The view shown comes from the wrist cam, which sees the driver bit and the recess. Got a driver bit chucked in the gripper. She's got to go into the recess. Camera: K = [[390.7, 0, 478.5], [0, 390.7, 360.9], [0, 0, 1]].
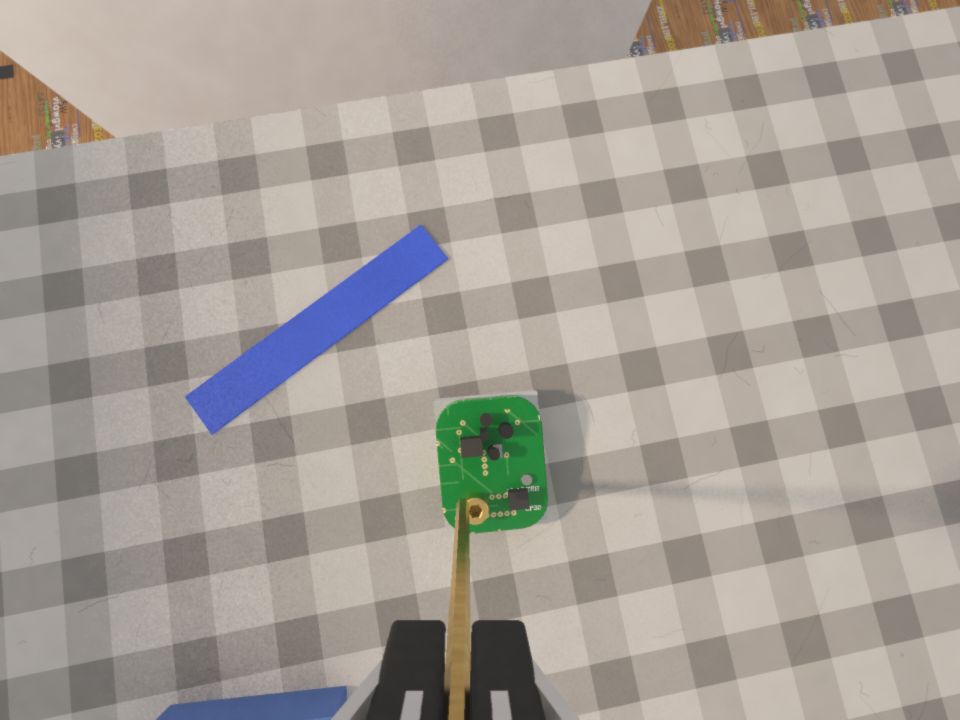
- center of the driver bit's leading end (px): [462, 503]
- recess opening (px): [475, 511]
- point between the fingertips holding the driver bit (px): [457, 677]
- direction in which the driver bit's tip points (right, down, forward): [-0.03, -0.03, 1.00]
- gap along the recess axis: 8.4 mm
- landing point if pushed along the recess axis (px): [463, 494]
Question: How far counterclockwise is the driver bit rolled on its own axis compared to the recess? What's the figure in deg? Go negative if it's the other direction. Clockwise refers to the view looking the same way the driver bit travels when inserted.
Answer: -6
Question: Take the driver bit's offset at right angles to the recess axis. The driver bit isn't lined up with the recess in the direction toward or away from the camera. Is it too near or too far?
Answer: Too near
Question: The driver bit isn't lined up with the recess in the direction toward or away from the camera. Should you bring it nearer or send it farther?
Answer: Farther
